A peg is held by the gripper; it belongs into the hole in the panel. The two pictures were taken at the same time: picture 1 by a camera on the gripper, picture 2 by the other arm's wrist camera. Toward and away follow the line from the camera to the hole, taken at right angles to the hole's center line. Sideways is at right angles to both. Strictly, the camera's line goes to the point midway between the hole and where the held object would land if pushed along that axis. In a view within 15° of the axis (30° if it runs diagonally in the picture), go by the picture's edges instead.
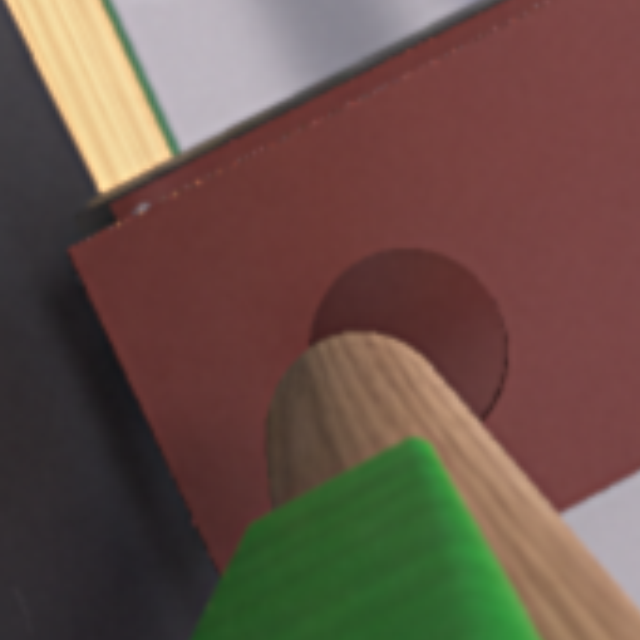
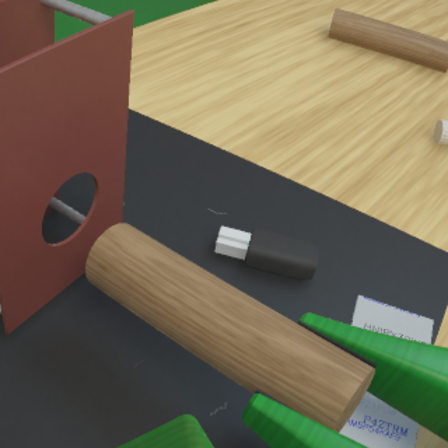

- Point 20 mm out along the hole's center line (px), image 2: [110, 234]
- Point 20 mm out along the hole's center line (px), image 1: [426, 398]
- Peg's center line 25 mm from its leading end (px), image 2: [160, 286]
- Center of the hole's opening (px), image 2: [71, 209]

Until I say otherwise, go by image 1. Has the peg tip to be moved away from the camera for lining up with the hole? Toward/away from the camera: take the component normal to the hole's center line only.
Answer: No

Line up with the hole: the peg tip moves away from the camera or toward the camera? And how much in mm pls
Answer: 2 mm toward
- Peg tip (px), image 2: [111, 254]
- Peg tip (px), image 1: [361, 435]
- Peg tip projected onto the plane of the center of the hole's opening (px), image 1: [351, 381]
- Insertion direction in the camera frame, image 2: [-0.78, -0.43, 0.45]
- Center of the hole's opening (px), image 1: [408, 350]
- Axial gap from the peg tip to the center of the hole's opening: 21 mm

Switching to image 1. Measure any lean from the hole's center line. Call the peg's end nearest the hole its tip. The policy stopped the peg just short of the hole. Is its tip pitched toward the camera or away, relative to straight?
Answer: Its tip is pitched away from the camera.

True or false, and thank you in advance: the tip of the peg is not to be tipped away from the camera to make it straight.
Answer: True
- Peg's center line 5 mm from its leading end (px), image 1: [365, 446]
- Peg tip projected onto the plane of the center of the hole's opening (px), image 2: [71, 229]
